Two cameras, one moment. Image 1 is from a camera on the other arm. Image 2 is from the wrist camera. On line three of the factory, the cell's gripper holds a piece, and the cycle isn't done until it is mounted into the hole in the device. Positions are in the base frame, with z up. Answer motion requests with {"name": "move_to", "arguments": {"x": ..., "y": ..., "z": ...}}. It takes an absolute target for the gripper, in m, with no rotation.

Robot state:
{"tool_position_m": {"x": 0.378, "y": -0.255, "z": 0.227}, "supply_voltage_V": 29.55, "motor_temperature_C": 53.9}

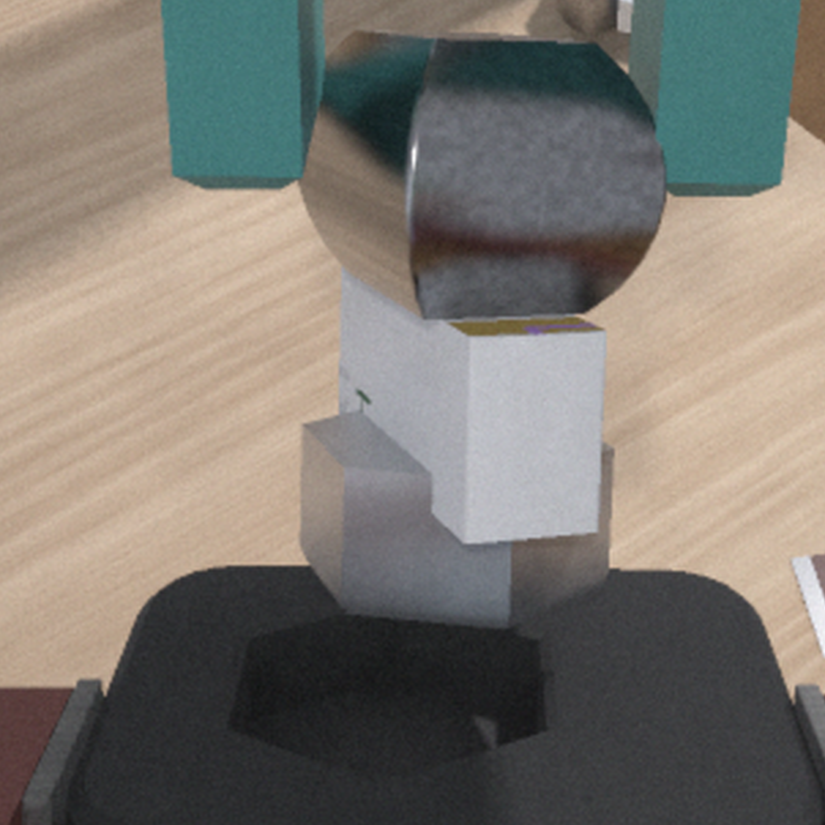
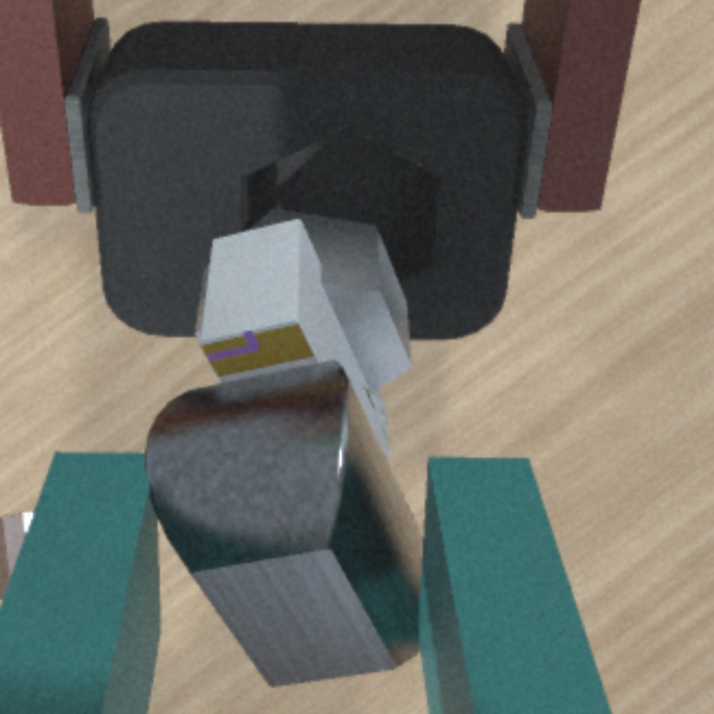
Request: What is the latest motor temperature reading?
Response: 53.9 C
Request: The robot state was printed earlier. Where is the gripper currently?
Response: {"x": 0.378, "y": -0.255, "z": 0.227}
